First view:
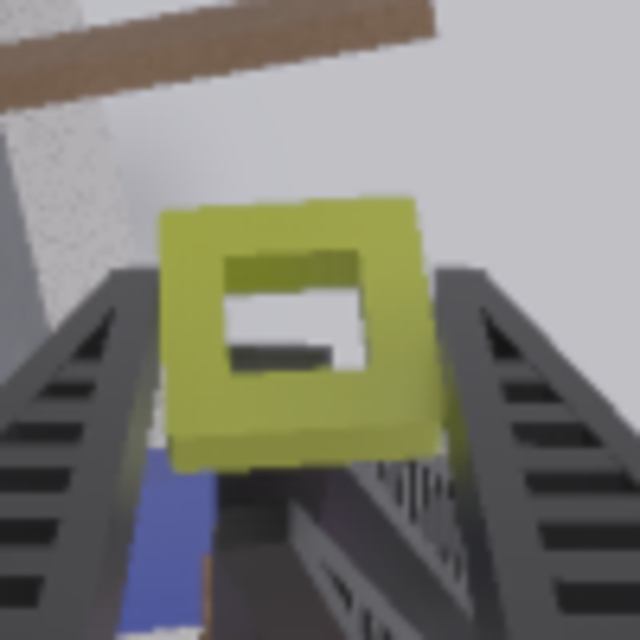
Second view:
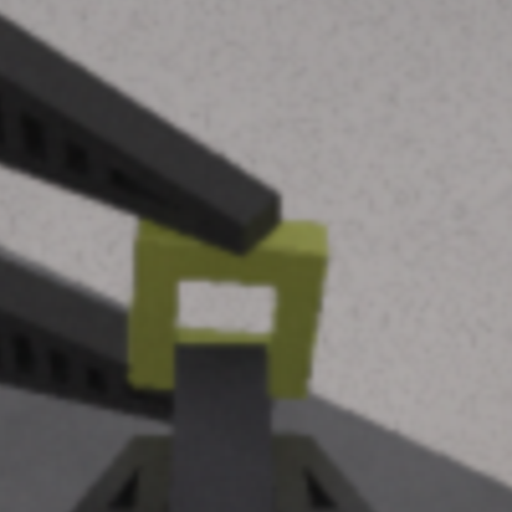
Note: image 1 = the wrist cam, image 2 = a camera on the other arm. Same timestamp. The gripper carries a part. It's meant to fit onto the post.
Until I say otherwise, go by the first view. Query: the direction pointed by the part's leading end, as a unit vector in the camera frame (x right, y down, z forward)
[0.03, 0.57, 0.82]
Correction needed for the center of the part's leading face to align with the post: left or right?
left
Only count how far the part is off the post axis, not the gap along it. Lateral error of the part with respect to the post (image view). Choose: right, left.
Right
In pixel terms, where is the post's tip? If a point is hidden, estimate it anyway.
[275, 388]
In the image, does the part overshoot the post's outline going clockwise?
No.
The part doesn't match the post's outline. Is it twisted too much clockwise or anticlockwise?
anticlockwise
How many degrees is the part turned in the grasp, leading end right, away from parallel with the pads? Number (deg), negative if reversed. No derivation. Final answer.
0.0
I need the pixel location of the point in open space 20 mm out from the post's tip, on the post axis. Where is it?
[287, 275]
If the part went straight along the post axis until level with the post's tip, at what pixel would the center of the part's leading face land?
[291, 384]
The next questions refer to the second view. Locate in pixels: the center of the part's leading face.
[224, 323]
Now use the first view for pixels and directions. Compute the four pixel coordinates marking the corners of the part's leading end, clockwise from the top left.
[162, 250], [410, 235], [442, 458], [169, 475]
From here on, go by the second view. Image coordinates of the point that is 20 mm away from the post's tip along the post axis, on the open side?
[221, 265]
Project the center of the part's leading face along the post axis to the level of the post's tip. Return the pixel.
[224, 361]
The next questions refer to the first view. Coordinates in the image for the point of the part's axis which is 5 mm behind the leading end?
[295, 319]
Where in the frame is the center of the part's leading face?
[295, 349]
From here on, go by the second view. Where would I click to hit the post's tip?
[221, 370]
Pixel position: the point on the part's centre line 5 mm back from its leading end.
[226, 299]
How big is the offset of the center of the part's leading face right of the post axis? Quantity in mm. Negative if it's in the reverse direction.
0.4
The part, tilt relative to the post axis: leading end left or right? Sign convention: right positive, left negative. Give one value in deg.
-2.7
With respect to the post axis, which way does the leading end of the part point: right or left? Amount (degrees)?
left, 2.7°
